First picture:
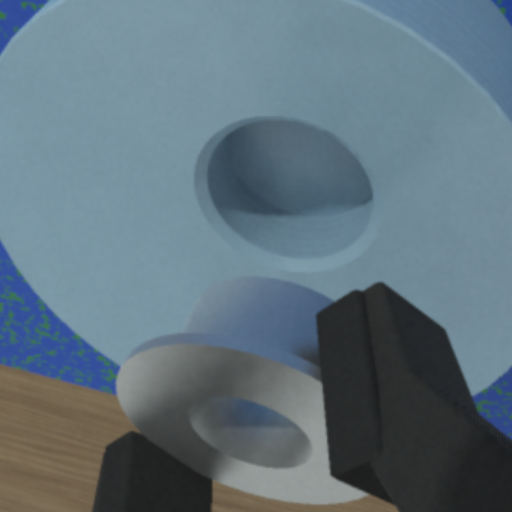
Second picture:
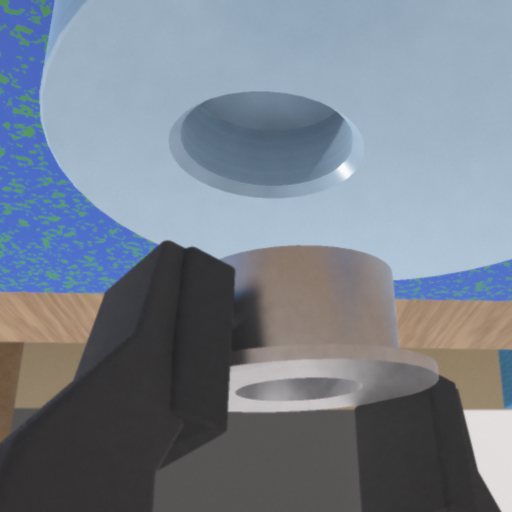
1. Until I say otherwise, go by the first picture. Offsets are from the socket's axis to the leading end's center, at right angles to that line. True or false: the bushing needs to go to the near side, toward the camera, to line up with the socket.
True
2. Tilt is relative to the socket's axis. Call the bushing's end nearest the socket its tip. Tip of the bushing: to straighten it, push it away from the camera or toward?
Away
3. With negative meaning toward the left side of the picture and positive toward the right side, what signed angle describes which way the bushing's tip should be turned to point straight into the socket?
-2°
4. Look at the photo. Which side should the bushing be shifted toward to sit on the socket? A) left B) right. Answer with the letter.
A
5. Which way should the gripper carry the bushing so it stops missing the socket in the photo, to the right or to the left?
It should carry it to the left.
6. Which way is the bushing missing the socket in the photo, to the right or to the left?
It's missing it to the right.
